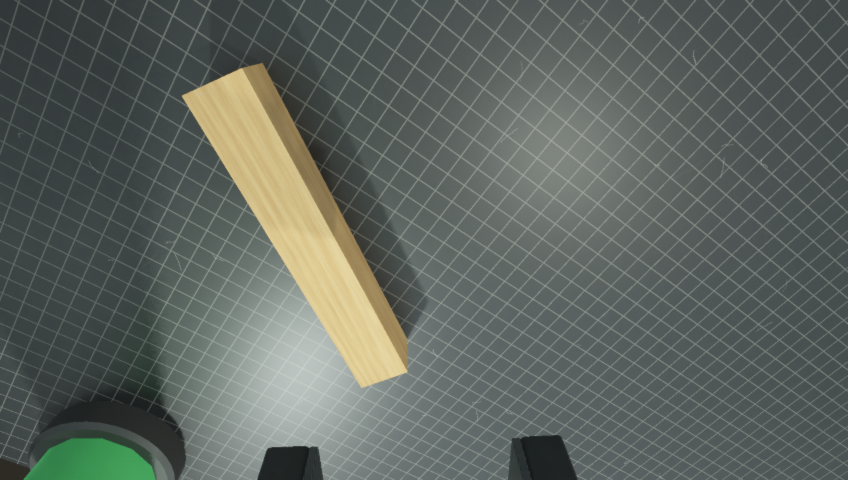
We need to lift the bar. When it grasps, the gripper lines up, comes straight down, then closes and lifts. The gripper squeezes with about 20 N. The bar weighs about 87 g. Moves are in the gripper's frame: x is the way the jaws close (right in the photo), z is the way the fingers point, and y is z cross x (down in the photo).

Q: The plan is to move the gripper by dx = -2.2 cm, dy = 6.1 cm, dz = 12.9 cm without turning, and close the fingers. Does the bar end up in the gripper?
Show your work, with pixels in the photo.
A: Open fingertips: (333, 348) and (417, 345)
Their height above the table: 1.8 cm
Way in: clear.
The fingers overlap it by 1.1 cm from their tips.
Width at the pads: 3.8 cm
Once gripped, the pads press on it head-on.
Weight: about 87 g
Center of mass: (317, 241), 7.1 cm horizontally from the middle of where it's gripped
The pads can hold that.
Answer: Yes.

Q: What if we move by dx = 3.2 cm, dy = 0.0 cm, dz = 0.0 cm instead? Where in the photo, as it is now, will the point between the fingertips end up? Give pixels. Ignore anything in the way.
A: (539, 467)

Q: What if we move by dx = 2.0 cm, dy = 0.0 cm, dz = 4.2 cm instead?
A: (472, 360)

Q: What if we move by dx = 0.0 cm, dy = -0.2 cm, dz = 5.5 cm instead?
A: (412, 335)
